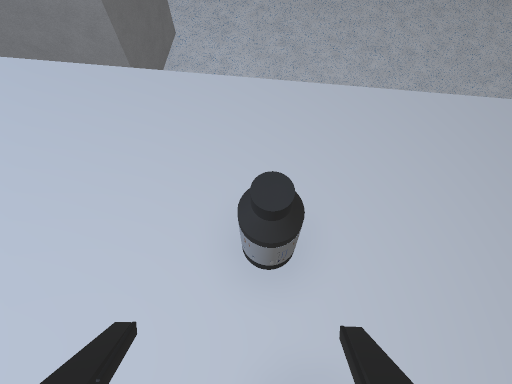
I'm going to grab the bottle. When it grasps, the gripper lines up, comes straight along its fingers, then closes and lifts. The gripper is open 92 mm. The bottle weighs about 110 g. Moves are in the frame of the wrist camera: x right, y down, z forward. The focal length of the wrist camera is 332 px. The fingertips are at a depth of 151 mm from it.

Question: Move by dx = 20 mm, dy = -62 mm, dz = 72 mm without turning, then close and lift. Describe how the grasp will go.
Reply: It's held firmly, and lifts cleanly.

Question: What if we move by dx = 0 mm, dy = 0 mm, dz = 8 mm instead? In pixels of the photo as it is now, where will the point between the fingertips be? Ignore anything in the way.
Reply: (238, 322)

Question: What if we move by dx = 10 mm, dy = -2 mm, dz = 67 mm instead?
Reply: (258, 284)

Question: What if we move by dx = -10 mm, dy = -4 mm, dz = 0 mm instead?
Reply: (216, 321)

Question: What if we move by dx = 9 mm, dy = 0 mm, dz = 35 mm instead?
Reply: (257, 303)
